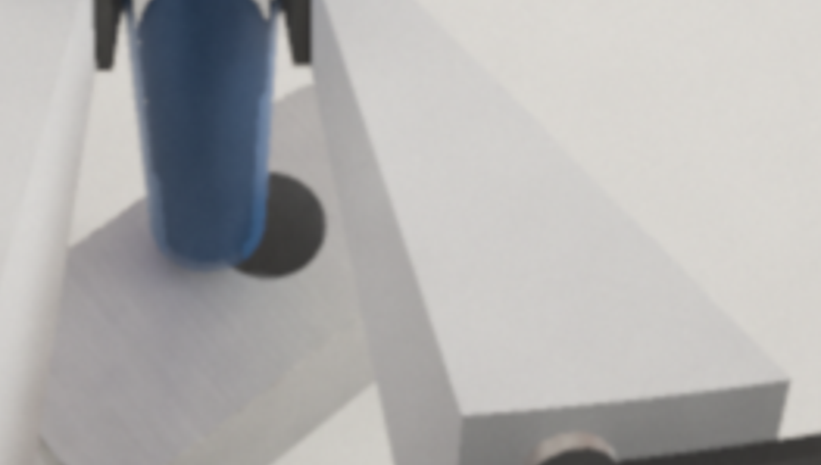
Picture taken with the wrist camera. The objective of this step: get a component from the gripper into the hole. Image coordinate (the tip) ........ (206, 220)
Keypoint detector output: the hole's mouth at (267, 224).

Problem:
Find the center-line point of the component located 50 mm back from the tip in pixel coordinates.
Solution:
(203, 92)

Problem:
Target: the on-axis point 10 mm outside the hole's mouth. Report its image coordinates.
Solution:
(269, 202)

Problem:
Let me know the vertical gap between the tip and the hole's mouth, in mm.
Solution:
0.2 mm

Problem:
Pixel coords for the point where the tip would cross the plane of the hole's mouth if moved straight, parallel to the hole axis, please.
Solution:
(206, 221)

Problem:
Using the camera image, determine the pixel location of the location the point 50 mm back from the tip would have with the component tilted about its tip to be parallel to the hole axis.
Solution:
(203, 92)
